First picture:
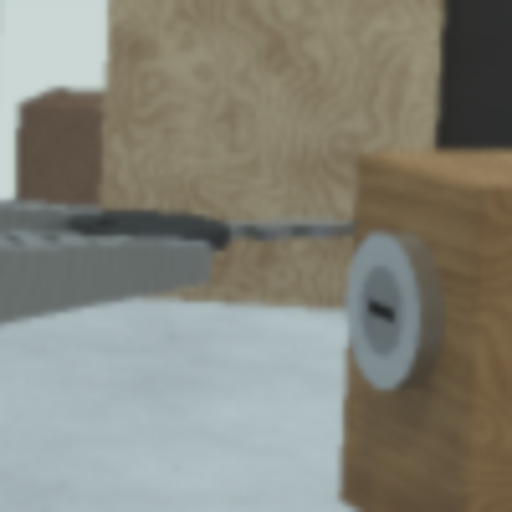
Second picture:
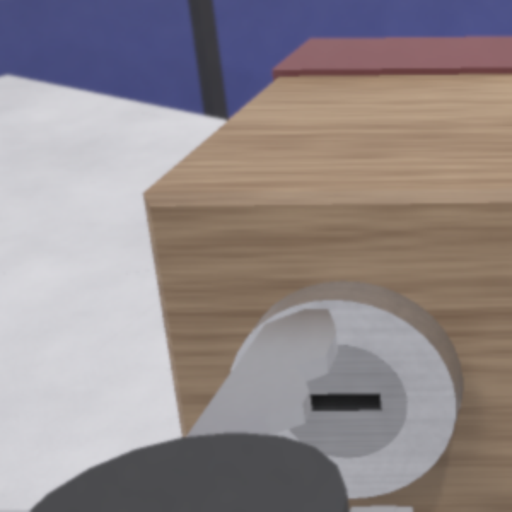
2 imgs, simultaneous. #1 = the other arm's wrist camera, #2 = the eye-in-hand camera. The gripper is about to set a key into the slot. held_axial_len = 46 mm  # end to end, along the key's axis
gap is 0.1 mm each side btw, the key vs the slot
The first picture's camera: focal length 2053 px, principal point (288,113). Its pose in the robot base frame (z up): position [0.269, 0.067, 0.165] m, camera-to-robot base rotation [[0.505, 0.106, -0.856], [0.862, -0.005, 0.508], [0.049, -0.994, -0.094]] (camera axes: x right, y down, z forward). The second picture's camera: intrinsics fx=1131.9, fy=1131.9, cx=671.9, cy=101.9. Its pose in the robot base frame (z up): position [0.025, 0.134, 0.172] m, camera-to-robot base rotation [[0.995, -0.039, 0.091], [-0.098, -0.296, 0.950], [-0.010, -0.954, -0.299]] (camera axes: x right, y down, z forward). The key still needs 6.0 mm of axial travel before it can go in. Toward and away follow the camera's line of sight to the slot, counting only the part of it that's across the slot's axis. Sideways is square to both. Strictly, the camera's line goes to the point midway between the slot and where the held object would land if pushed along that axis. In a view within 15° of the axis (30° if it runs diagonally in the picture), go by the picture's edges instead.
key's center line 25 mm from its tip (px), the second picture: (225,466)
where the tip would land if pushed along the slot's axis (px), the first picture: (387,226)
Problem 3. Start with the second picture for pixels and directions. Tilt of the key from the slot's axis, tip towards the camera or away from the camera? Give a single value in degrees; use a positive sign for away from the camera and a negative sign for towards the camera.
0
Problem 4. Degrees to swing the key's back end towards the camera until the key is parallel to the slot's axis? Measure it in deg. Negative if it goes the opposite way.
0
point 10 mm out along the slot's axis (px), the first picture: (325,313)
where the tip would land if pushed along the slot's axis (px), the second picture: (333,290)
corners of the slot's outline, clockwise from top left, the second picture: (302,393), (380,392), (382,410), (305,411)
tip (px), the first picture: (353,227)
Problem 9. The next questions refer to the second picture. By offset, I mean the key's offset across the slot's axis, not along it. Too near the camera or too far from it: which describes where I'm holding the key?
Too near the camera.
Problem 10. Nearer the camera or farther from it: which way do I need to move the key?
Farther from it.
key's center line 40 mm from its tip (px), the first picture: (114,232)
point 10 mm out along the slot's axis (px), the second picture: (315,456)
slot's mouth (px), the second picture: (342,402)
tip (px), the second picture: (316,317)
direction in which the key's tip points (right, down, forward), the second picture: [0.00, -0.30, 0.95]
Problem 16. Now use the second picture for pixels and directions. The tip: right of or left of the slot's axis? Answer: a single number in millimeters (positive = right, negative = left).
-6.6
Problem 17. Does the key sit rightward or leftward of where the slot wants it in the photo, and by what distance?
Leftward, 6.6 mm
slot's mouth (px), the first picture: (381,310)
